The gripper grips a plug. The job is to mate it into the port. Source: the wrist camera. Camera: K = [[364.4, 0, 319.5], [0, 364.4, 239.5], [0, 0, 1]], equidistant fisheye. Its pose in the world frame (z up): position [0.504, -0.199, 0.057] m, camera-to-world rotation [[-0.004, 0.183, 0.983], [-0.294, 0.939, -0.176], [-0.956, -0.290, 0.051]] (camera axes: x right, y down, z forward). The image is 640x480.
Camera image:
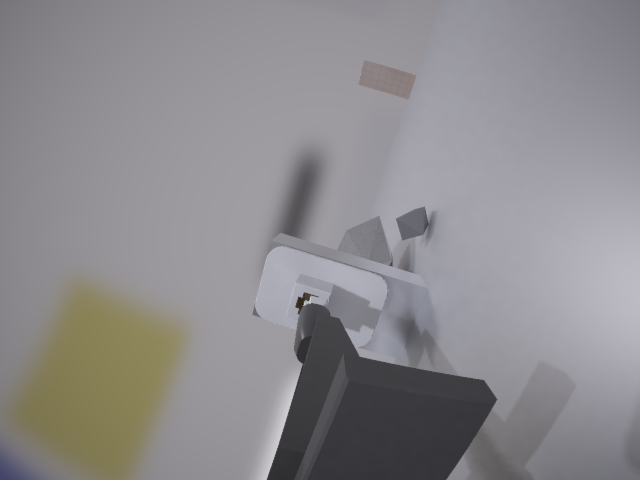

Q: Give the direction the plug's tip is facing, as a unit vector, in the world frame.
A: [0.92, -0.37, 0.11]
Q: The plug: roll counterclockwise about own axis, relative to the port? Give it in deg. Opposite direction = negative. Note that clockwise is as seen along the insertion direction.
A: 0.0
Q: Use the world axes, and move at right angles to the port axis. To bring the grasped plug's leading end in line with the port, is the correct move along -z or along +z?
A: +z
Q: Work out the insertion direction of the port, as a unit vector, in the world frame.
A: [0.93, -0.37, 0.00]
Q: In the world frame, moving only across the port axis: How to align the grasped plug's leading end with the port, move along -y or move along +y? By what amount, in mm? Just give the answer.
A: +y, 2.3 mm
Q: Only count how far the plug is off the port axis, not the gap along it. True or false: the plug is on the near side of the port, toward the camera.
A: True
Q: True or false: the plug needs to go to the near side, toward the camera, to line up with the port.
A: False
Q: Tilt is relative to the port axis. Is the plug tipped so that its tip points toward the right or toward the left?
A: Its tip points toward the left.
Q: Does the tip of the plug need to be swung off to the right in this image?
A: Yes.
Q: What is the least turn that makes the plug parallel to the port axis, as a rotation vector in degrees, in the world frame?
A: [2, 6, 0]
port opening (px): x=308, y=305
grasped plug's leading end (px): x=314, y=307
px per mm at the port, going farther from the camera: 1.7
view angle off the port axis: 22.2°
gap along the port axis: 5.8 mm
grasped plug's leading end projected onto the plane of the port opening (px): x=315, y=303
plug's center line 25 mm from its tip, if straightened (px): x=307, y=326
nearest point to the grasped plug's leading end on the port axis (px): x=306, y=309
